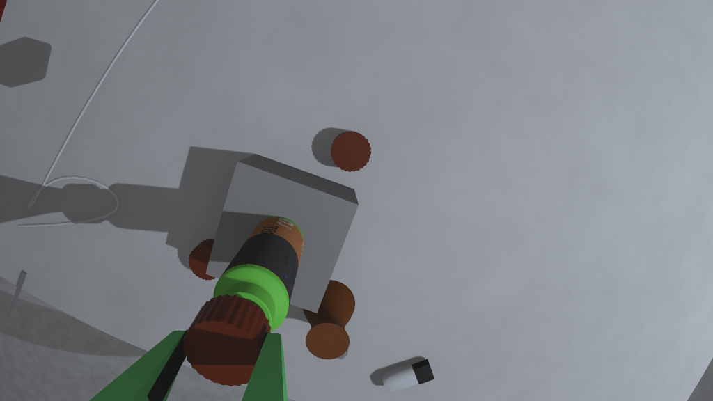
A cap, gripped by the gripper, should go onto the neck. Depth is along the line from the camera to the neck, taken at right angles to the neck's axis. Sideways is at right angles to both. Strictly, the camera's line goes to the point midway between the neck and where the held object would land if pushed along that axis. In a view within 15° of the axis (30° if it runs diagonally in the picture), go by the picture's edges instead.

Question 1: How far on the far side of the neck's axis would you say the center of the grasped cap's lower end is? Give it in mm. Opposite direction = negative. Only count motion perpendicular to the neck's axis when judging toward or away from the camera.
+0.9
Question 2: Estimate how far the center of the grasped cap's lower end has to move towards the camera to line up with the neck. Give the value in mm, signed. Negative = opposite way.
+0.9
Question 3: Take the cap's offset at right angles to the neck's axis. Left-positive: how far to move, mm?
-1.7 mm
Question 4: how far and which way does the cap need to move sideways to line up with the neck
1.7 mm right
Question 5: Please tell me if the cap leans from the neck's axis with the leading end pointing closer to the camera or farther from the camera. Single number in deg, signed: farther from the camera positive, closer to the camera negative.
-4
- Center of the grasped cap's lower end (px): (234, 327)
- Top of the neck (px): (242, 318)
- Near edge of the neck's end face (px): (252, 296)
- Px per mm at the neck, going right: 2.5
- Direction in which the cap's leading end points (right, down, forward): [-0.03, -0.26, 0.96]
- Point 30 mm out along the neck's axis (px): (224, 361)
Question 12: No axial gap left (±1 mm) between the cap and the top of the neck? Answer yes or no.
No
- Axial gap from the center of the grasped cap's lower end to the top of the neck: 7.1 mm
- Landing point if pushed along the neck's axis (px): (238, 318)
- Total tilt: 4°
